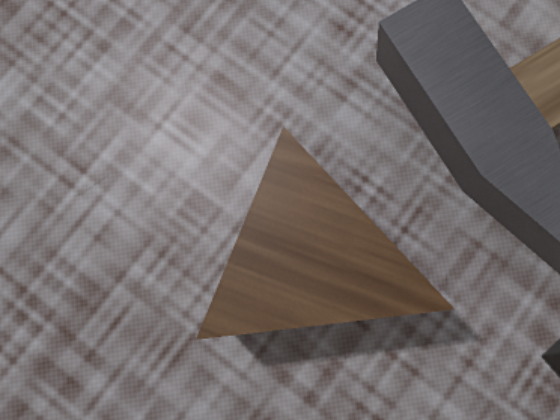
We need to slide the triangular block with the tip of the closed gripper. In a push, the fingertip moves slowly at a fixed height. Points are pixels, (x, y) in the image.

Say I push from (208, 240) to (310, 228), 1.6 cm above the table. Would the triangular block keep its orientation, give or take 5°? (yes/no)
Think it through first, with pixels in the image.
In the image, it goes mostly right.
The center of mass is at (316, 258).
The push's line passes above the center of mass.
Pushing right, above the center of mass, turns it clockwise.
Answer: no
